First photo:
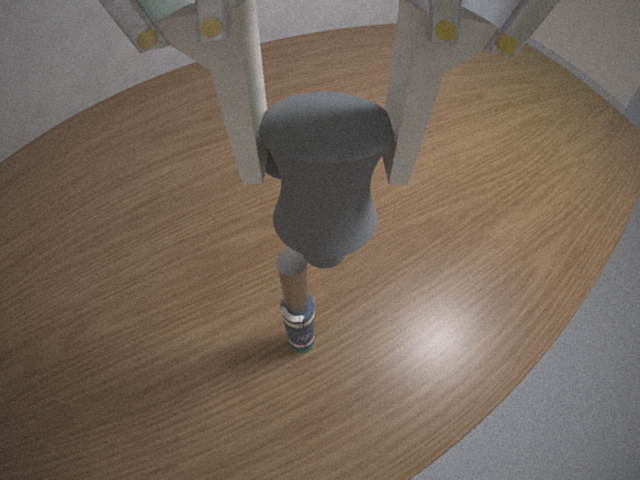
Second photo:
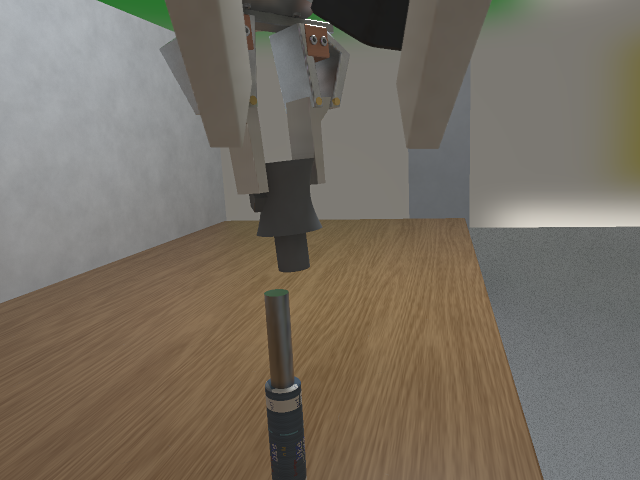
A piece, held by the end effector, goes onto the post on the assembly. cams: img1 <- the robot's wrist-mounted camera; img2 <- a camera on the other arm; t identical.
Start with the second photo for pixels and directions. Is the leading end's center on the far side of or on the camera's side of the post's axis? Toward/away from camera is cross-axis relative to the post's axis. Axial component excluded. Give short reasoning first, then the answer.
The second photo: leading end at [294, 268], post at [276, 292]
The first photo: leading end at [324, 250], post at [291, 261]
Let g be the gap along the axis, d the offset away from the second photo's camera, and s the offset to the right in the second photo
s ≈ 11.2 mm
In the second photo it looks 13.1 mm out along the axis: 0.96 g + 0.3 d - 0.01 s = 13.1
In the first photo it looks 14.1 mm across the axis (right is positive): 0.75 d + 0.67 s = 14.1
Solving: g = 11.0 mm, d = 8.8 mm
Answer: far side

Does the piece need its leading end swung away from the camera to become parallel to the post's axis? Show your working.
If it were straight, the piece would be seen about 76° from end-on
It's seen about 78° from end-on
Its back end leans 78 - 76 = 2° away from the camera, so its leading end points towards the camera
Answer: yes
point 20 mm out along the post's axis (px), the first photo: [288, 237]
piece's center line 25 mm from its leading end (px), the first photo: [325, 210]
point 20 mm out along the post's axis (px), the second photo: [274, 258]
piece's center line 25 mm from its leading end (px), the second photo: [289, 226]
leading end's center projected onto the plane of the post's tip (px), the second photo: [295, 286]
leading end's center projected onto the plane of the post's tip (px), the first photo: [323, 262]

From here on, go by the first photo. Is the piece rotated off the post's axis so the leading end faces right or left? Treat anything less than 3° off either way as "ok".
ok
